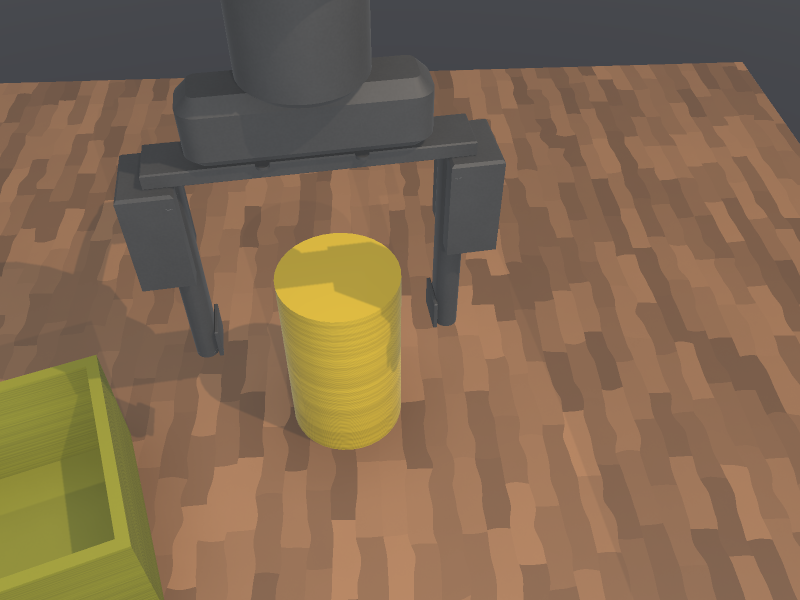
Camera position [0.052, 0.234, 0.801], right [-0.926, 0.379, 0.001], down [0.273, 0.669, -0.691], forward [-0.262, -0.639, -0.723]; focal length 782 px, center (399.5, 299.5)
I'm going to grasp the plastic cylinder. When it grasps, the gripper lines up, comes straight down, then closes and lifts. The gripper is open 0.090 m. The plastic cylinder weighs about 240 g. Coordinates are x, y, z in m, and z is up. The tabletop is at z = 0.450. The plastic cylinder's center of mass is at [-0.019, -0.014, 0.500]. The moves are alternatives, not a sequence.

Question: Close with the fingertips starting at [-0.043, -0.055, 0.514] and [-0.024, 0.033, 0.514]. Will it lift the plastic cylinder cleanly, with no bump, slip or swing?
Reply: Yes.

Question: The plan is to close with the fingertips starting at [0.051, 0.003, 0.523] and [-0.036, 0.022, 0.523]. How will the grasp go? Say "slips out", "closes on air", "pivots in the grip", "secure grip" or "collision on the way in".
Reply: slips out

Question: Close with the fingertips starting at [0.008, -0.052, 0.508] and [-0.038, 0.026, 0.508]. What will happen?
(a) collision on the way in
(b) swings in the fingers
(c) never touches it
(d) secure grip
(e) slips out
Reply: d

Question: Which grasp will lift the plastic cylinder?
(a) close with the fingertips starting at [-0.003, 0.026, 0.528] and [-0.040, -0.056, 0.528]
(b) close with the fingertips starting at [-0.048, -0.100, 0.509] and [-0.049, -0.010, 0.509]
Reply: (a)

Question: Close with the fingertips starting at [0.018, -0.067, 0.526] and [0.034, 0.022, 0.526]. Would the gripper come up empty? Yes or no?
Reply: Yes

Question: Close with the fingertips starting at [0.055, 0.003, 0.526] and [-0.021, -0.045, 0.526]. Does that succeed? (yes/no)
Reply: no

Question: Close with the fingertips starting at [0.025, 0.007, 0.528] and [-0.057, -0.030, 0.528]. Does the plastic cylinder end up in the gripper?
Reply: Yes.
